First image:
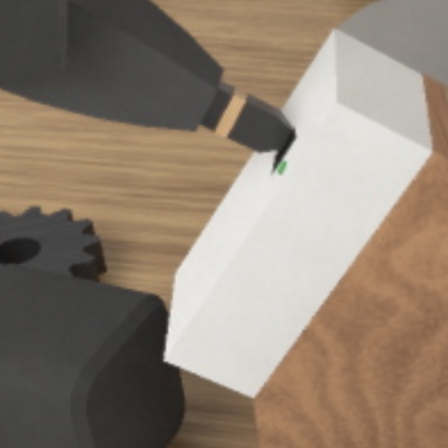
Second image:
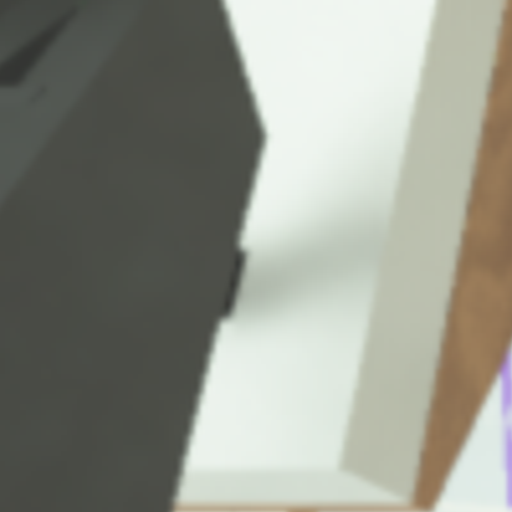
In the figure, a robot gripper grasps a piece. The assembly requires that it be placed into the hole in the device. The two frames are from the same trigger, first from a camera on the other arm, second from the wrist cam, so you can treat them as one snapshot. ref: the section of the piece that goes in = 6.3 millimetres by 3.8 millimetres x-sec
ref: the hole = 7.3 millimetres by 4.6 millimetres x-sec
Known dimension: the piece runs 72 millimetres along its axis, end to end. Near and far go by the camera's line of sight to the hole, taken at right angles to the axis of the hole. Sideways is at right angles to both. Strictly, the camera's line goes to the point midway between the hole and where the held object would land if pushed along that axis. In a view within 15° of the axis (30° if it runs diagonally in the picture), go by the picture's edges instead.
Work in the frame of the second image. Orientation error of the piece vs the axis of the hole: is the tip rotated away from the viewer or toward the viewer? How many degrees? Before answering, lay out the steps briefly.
Tip at (213, 301)
10 mm back along its center line: (166, 254)
If it were straight, that would be at (149, 263)
The difference has a component of 7.2 px toward the viewer
At about 12.13 px/mm, that's 7.2 / 12.13 = 0.6 mm
Its tail end leans asin(0.6 / 10) = 3° that way, so its tip points away from the viewer
So: 3° away

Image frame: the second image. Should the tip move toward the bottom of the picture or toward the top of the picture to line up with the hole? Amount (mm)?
1.0 mm up
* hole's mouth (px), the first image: (284, 149)
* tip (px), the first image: (287, 137)
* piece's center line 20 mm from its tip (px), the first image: (154, 73)
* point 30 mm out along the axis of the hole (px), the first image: (84, 50)
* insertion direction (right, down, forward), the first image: [0.85, 0.41, 0.34]
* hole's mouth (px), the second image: (211, 284)
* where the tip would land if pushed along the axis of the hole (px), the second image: (215, 302)
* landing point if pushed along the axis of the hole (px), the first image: (289, 138)

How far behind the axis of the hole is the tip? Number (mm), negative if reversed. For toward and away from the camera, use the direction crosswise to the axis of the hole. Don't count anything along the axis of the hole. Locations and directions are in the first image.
-0.1
